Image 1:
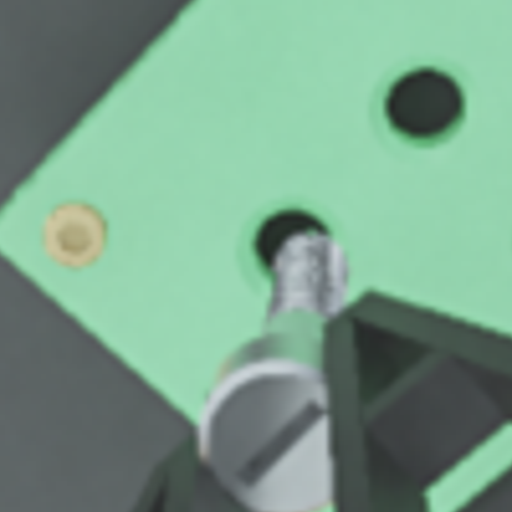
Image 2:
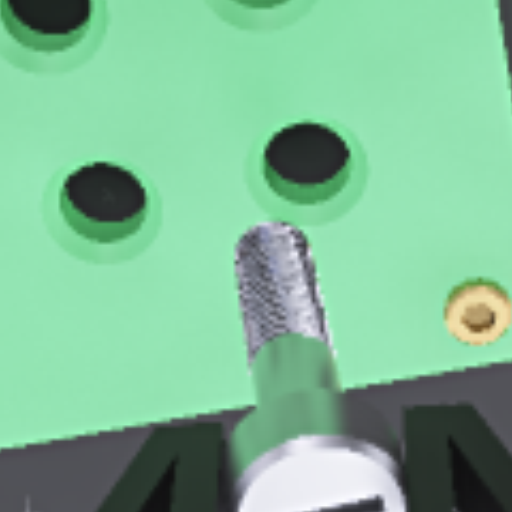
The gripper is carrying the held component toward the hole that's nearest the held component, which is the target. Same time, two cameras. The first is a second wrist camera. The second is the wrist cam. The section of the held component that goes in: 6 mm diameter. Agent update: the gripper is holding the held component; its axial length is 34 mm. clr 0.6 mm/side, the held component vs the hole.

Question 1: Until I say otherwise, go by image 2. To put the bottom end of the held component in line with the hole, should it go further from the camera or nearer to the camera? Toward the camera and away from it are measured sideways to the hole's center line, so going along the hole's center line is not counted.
nearer
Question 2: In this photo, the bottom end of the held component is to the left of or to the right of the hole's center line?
left
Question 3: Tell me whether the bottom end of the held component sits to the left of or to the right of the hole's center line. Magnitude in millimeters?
left, 2.4 mm
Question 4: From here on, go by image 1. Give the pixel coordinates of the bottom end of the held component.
(313, 267)
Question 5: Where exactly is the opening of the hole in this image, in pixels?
(293, 252)
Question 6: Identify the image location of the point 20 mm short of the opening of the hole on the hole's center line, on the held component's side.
(298, 326)
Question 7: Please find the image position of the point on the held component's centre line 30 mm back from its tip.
(285, 420)
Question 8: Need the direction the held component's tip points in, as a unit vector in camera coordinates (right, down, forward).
[0.09, -0.18, 0.98]
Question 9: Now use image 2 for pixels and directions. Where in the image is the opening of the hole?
(306, 171)
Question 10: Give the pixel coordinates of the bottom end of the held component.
(271, 253)
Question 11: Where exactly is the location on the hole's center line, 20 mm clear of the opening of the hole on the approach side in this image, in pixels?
(303, 295)
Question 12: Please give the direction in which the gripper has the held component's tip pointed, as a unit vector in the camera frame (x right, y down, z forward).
[-0.08, -0.58, 0.81]
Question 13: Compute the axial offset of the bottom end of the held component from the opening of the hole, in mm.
11.8 mm
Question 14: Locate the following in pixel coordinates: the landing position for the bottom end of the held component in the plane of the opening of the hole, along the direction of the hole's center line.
(275, 183)
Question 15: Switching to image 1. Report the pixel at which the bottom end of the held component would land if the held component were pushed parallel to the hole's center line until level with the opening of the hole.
(309, 226)
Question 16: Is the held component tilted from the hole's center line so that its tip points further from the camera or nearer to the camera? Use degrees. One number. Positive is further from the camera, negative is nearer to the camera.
-3
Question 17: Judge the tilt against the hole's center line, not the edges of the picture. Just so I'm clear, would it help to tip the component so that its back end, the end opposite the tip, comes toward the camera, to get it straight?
Yes
